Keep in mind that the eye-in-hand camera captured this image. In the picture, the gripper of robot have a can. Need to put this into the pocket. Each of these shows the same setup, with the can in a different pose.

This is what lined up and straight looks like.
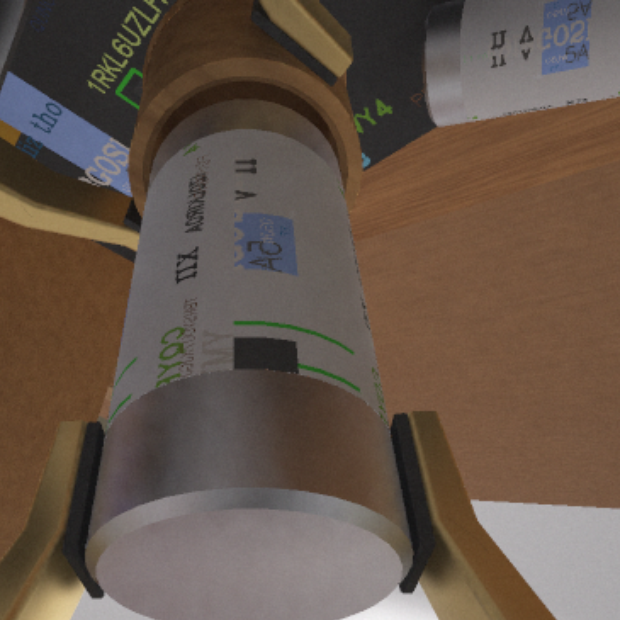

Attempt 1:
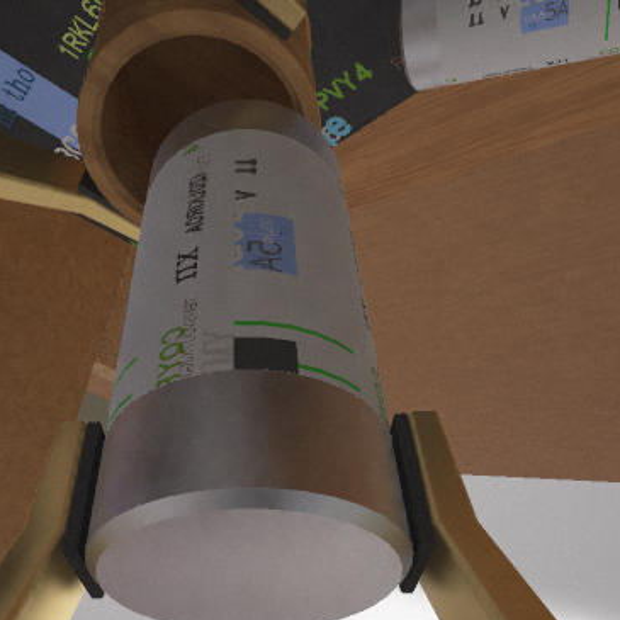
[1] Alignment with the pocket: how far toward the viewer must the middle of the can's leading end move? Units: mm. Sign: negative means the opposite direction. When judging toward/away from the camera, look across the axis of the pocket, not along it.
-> 9
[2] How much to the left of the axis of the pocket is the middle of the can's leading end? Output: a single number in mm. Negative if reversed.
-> -13
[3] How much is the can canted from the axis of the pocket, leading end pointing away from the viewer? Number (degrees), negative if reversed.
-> 2
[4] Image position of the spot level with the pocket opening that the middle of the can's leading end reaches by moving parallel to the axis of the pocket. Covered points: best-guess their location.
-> (245, 178)
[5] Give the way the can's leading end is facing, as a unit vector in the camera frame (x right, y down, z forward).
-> [0.00, -0.78, 0.62]

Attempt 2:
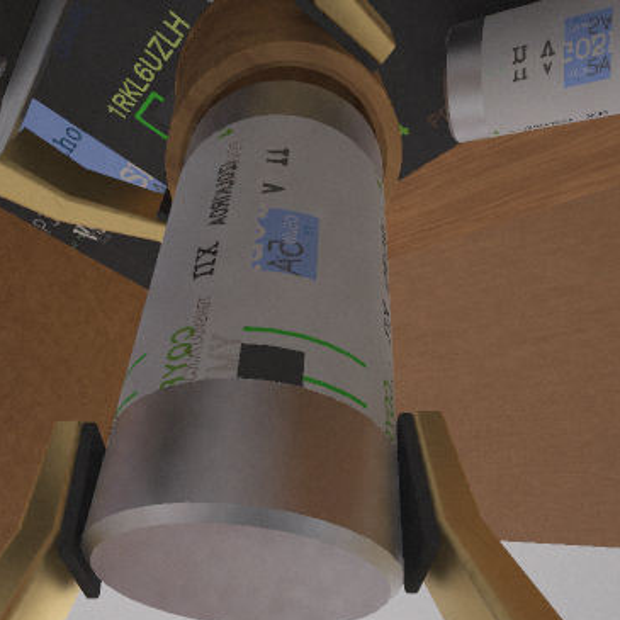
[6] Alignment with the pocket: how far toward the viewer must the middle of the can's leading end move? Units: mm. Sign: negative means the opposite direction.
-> -3
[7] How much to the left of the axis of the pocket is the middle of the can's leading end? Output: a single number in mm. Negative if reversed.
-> 0
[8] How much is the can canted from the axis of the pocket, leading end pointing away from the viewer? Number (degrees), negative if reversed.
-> -6
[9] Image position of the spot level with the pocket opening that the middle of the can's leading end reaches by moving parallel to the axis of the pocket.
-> (281, 164)
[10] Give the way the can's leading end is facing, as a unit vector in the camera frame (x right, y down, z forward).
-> [0.10, -0.82, 0.57]

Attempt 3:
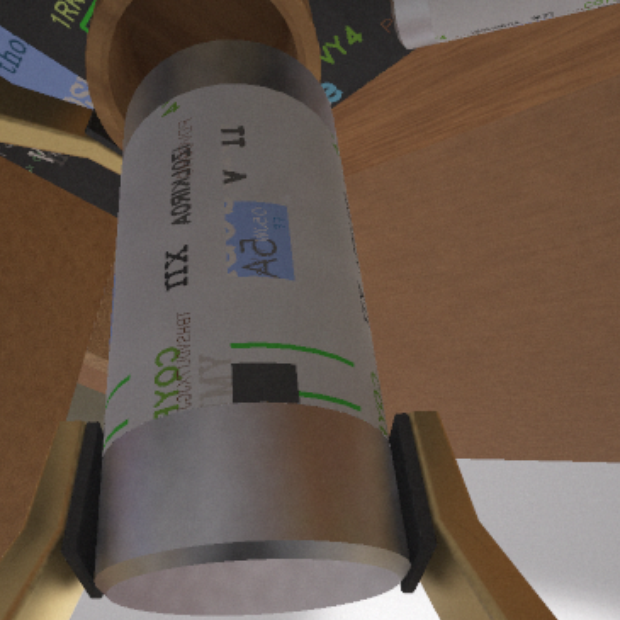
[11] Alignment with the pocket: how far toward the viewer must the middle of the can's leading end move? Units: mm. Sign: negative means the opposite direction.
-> 0
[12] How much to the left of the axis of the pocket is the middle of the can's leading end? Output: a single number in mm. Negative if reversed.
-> -6
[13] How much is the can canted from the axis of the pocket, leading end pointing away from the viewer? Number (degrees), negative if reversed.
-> -8
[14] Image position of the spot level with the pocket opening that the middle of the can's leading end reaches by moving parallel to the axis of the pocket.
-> (227, 83)
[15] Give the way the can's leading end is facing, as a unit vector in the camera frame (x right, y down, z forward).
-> [-0.04, -0.89, 0.46]

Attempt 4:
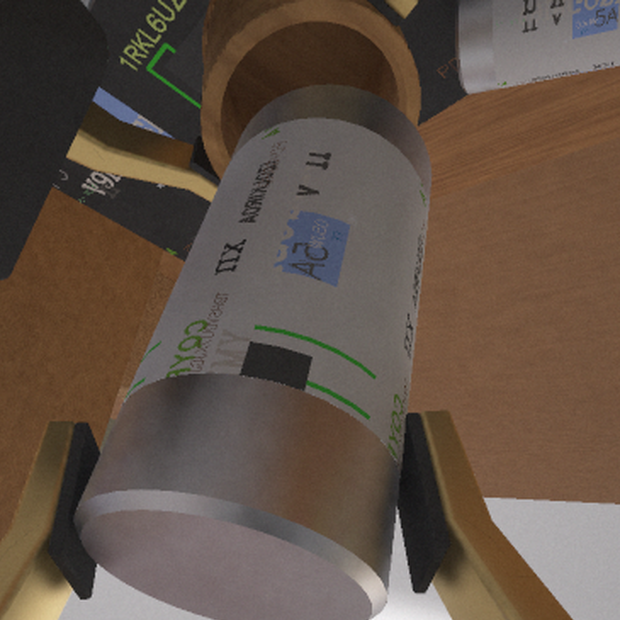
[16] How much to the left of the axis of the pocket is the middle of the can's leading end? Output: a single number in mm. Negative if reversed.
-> -3
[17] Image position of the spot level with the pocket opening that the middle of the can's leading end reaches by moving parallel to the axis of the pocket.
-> (319, 123)
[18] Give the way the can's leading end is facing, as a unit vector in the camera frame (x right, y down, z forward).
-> [0.24, -0.80, 0.56]

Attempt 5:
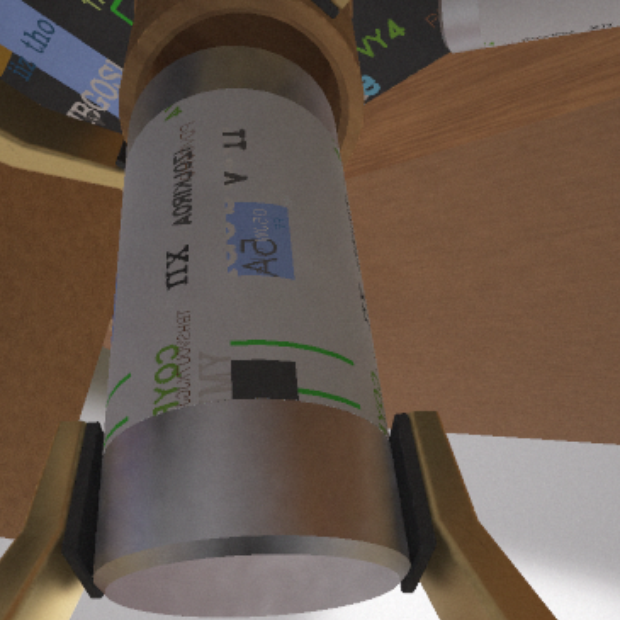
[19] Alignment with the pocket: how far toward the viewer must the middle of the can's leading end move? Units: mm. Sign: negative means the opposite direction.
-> -2
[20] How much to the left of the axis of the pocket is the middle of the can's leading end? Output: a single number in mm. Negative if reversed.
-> 2
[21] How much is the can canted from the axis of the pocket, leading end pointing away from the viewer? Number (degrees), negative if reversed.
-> -3
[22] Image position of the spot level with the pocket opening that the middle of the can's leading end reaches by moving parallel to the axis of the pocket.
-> (233, 117)
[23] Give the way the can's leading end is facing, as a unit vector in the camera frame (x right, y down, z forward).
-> [-0.04, -0.88, 0.48]

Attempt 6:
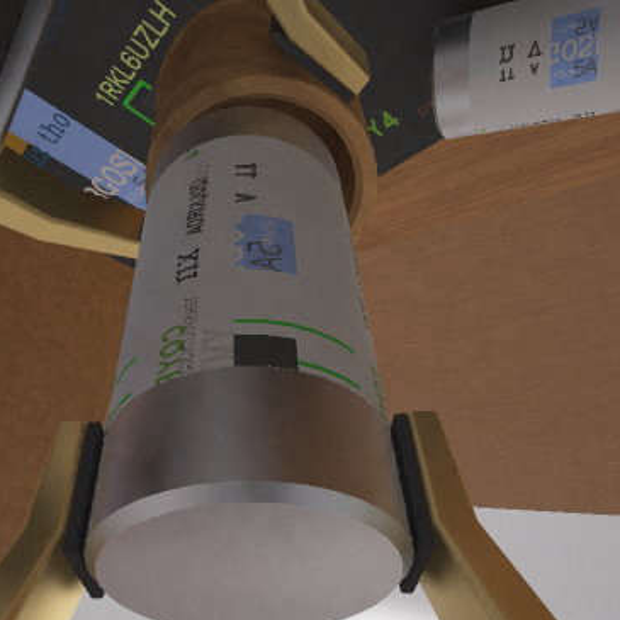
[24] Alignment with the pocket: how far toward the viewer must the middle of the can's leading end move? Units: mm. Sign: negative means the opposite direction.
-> -1
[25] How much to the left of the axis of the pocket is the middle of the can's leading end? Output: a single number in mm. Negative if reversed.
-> 4
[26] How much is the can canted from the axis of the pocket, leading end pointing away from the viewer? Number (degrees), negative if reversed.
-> 1
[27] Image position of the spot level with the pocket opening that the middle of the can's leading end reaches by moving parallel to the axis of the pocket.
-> (245, 194)
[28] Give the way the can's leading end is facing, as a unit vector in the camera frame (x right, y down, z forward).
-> [0.00, -0.77, 0.64]
